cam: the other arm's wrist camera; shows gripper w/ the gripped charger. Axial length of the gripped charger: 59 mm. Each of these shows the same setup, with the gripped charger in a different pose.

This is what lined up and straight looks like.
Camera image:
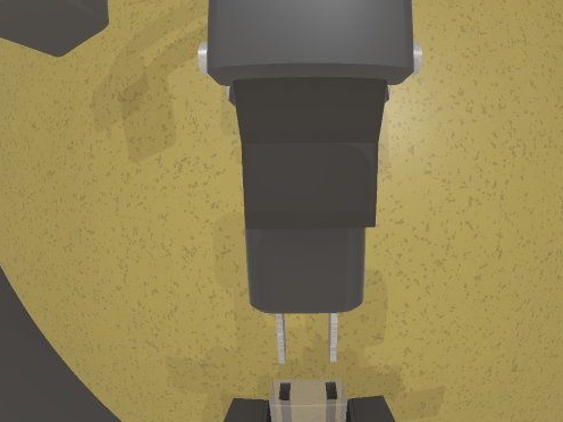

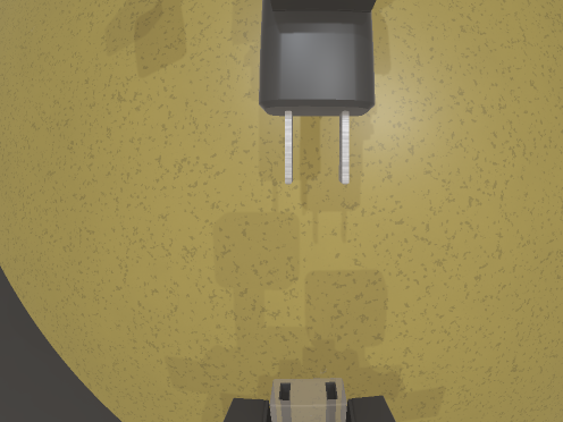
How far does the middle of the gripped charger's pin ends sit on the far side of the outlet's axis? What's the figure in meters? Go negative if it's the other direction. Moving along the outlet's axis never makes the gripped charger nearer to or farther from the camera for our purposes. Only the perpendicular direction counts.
0.0039
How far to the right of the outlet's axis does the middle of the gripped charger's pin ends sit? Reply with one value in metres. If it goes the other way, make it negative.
0.0026
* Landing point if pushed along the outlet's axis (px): (317, 382)
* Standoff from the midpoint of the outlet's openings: 0.0558 m

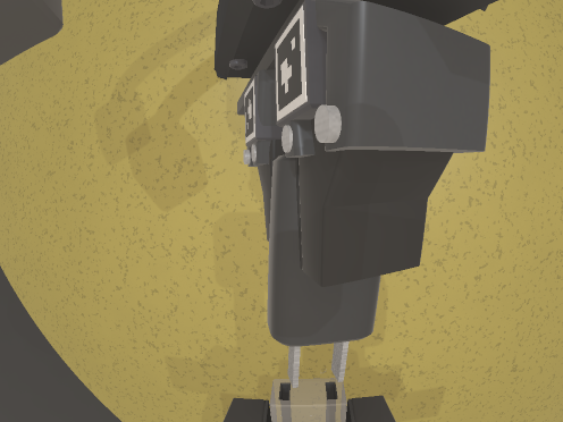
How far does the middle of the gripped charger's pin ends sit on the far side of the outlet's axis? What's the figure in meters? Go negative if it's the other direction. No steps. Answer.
0.0023
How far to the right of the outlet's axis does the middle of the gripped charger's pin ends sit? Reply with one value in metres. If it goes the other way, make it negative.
0.0020
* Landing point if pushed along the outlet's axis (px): (315, 385)
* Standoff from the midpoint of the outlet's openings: 0.0026 m

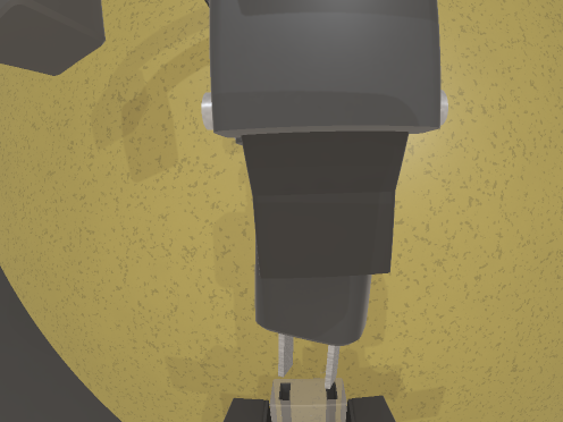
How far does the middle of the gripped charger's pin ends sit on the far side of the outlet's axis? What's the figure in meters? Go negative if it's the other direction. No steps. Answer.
0.0000
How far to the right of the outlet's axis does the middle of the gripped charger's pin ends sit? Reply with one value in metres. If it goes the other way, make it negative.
-0.0001
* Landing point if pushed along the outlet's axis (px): (307, 391)
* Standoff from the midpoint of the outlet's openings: 0.0052 m
